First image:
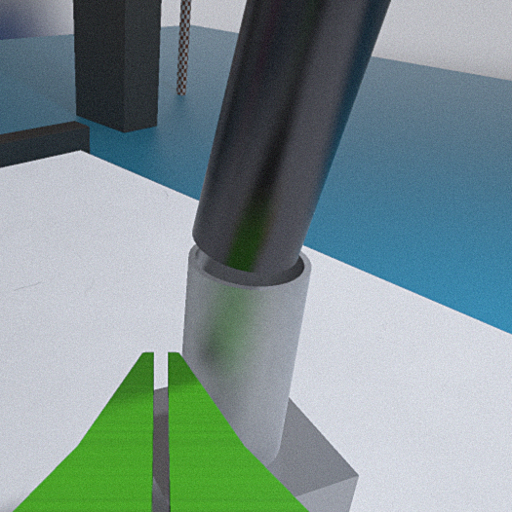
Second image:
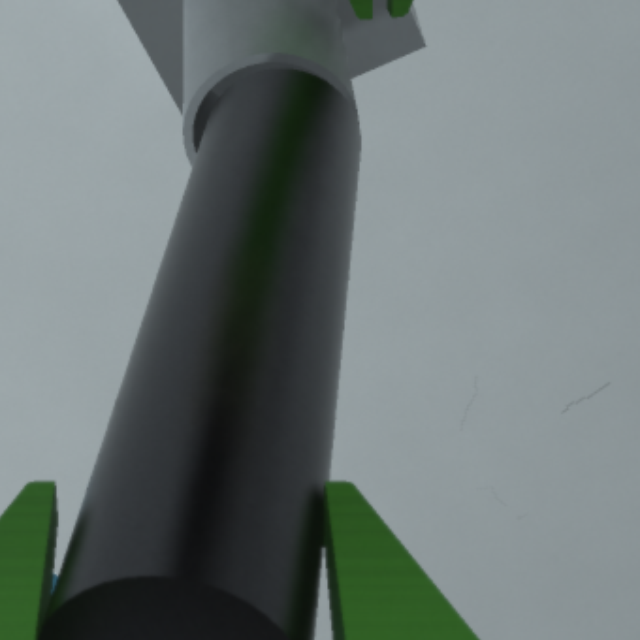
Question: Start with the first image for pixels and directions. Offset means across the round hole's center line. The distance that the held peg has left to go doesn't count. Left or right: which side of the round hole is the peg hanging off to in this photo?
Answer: left

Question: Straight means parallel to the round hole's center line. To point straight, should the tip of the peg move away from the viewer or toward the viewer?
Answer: toward

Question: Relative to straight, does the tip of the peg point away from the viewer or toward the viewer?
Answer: away

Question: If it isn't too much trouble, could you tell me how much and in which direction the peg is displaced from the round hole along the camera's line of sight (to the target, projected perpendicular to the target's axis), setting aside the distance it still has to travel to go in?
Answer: 1.3 mm toward the camera

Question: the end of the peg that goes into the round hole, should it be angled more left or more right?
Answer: right
